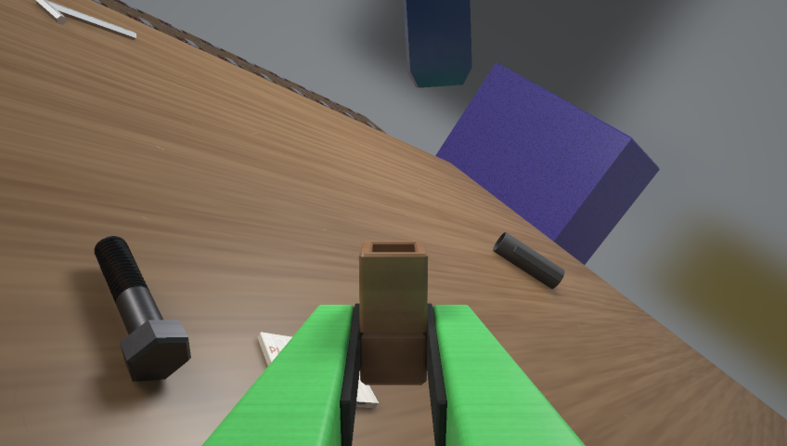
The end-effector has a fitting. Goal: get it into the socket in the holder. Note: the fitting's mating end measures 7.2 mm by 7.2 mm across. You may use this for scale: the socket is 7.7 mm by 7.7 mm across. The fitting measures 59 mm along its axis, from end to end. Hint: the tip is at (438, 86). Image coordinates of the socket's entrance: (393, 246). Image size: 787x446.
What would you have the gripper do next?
Tilt the fitting's back end 4° to the right and 5° further from the camera, pivoting on its tip. Move the fitting 6 mm to the left and 24 mm further from the camera. Then push it straight in.
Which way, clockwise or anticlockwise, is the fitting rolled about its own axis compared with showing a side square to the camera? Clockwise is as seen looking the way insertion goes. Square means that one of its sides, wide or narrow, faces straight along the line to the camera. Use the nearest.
Anticlockwise
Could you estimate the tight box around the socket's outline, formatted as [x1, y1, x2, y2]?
[370, 242, 416, 251]
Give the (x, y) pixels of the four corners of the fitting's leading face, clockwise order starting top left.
(416, 87), (457, 85), (463, 84), (418, 87)
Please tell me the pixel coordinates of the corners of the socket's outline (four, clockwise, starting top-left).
(372, 242), (414, 242), (416, 251), (370, 251)
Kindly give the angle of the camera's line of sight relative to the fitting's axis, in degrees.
90°
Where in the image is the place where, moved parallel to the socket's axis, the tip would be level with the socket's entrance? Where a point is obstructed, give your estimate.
(435, 286)
